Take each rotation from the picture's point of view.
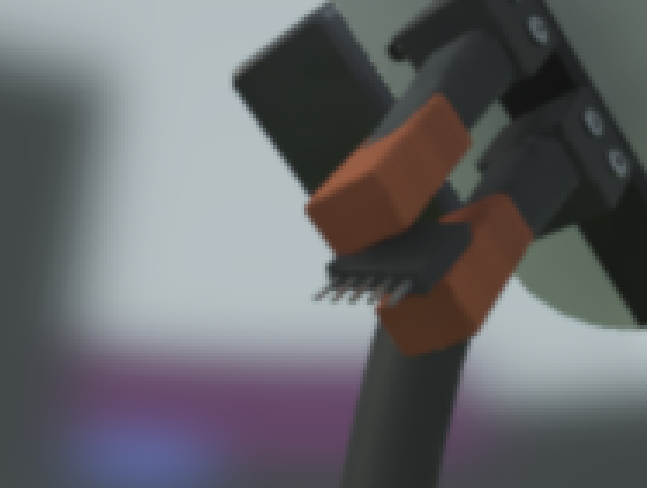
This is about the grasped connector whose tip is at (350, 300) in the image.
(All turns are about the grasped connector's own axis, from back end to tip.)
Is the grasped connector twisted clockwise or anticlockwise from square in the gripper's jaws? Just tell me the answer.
Clockwise
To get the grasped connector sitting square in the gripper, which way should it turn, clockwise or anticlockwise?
Anticlockwise
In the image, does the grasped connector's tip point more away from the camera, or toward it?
Toward
